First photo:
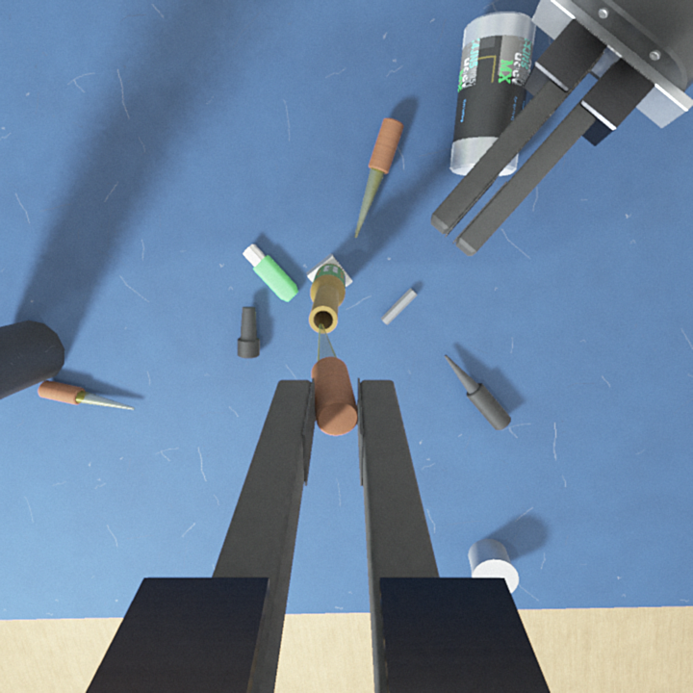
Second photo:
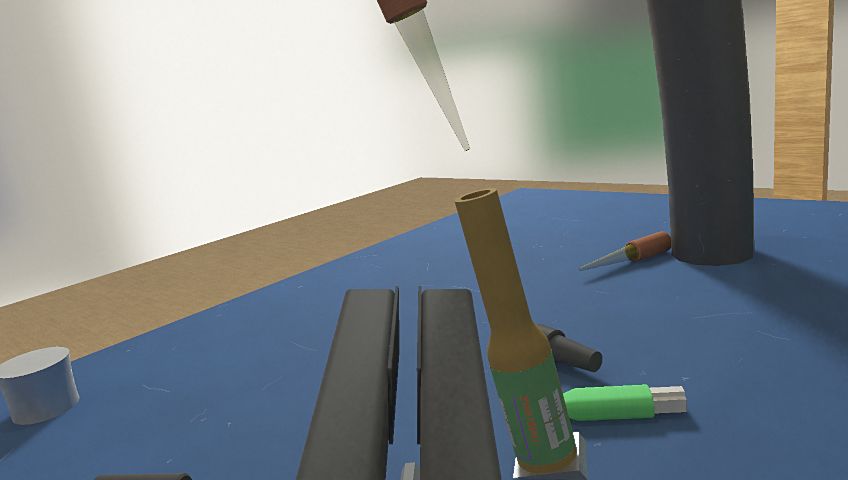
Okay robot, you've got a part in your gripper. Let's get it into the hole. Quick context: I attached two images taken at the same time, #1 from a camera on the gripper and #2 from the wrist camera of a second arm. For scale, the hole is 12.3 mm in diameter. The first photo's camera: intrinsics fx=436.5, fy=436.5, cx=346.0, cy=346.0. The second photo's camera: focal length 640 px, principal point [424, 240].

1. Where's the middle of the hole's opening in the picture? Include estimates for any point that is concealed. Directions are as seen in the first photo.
[323, 320]
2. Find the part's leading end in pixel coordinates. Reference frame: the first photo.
[321, 325]
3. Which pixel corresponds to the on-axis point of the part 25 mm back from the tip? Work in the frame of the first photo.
[324, 344]
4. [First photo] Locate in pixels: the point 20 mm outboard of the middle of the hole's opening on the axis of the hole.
[321, 330]
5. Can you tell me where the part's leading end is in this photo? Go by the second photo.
[467, 150]
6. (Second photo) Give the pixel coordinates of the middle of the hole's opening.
[475, 194]
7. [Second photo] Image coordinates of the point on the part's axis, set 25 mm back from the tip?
[441, 89]
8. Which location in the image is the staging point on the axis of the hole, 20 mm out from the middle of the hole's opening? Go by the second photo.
[462, 146]
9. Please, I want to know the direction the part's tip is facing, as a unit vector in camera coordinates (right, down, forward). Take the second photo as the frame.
[0.42, 0.88, 0.22]
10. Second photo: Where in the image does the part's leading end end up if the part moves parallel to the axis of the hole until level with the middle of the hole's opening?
[479, 194]
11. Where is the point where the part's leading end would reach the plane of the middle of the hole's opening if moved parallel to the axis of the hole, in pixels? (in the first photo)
[322, 316]
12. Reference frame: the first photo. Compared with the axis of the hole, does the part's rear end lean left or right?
Right
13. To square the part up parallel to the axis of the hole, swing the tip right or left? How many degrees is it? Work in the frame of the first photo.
8° right
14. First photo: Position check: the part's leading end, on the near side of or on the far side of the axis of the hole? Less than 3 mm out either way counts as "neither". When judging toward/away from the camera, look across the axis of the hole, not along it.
neither
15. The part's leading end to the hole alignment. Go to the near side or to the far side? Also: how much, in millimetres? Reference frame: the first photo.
2.2 mm to the far side
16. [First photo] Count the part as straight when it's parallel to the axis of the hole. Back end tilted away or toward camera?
away
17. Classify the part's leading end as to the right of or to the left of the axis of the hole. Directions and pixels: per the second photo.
Right
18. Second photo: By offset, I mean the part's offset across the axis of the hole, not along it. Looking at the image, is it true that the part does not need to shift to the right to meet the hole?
Yes
